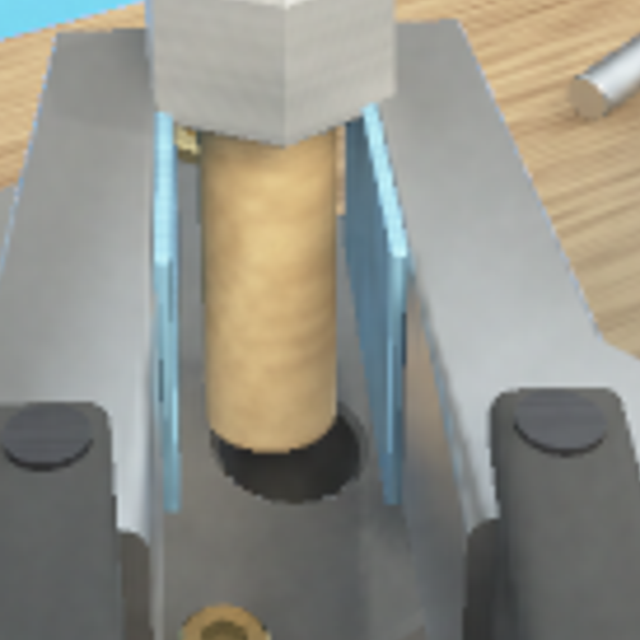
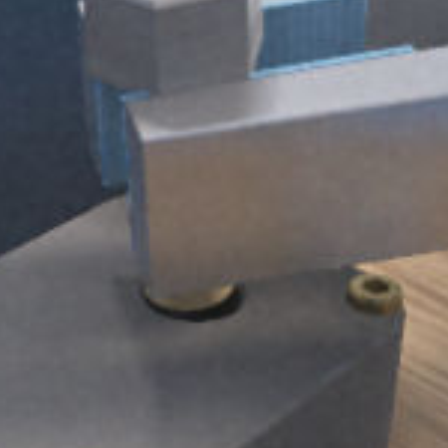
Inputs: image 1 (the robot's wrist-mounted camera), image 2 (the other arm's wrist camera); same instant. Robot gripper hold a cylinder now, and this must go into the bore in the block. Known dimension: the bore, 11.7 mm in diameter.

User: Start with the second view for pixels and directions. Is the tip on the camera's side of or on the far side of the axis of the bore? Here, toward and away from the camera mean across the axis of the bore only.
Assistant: Camera's side
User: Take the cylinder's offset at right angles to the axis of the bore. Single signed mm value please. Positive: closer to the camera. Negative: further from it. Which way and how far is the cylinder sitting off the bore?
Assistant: 2
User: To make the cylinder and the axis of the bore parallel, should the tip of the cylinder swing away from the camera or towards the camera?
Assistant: Towards
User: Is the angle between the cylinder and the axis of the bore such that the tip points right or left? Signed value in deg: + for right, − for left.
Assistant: 4.7
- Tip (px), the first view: [270, 407]
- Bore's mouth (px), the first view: [289, 441]
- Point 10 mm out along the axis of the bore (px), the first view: [297, 348]
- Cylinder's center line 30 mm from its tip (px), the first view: [266, 81]
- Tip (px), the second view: [188, 282]
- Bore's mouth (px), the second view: [193, 292]
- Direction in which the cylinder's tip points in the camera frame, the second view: [0.05, 0.84, 0.54]
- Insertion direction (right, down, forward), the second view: [-0.03, 0.88, 0.47]
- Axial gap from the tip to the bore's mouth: 0.3 cm
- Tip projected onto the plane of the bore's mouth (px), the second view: [187, 300]
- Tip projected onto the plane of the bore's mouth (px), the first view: [268, 430]
